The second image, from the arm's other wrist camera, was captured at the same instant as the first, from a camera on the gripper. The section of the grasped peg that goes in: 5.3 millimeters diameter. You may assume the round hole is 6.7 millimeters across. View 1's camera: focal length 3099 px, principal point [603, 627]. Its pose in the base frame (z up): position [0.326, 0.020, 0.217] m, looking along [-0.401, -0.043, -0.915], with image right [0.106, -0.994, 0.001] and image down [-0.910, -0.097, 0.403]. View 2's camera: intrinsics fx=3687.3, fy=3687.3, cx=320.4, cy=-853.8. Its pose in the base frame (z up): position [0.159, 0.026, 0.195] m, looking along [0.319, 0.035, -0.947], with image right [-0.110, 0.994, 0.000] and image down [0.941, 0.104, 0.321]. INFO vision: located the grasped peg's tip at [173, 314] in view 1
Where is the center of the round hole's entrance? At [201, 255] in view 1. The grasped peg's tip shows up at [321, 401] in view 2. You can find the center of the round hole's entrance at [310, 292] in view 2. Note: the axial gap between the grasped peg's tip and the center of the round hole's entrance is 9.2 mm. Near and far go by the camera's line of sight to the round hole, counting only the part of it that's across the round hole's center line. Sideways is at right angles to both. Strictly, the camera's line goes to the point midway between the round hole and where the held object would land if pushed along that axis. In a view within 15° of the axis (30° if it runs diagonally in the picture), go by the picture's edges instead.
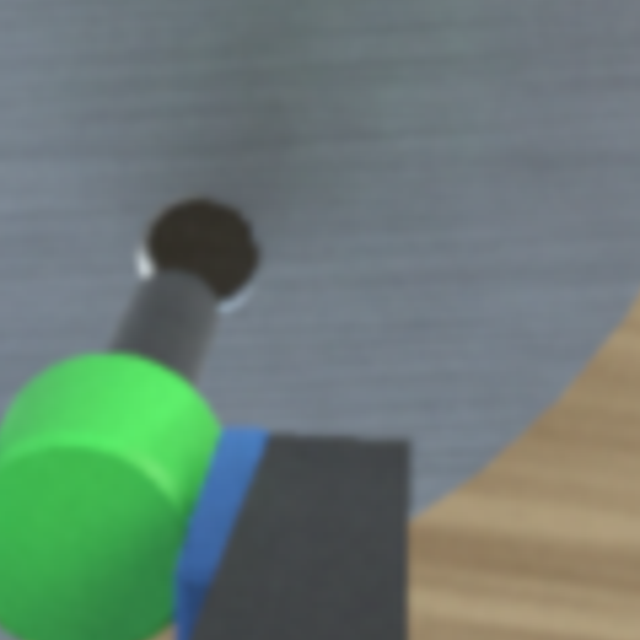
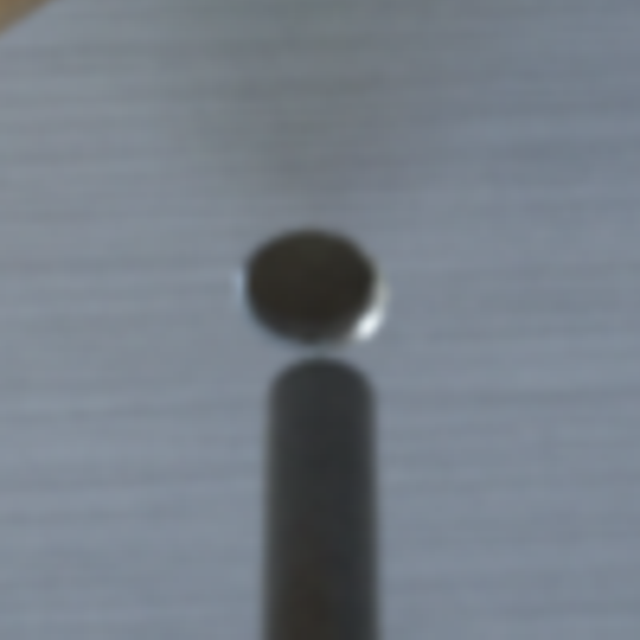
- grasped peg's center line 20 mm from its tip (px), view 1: [123, 437]
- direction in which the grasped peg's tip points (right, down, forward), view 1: [0.00, -0.40, 0.92]
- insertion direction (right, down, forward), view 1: [0.00, -0.40, 0.92]
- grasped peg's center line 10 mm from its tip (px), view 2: [321, 546]
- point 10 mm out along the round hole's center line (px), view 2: [310, 424]
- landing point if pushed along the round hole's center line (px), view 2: [321, 280]
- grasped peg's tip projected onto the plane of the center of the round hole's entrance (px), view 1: [193, 265]
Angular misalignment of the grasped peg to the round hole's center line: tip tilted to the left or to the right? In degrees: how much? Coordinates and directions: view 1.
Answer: 0°
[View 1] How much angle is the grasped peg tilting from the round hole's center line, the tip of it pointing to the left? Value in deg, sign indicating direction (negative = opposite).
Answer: 0
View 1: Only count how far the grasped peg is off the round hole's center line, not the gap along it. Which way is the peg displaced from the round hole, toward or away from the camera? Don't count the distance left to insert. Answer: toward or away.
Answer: away
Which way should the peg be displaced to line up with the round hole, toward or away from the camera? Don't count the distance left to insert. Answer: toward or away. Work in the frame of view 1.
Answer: toward
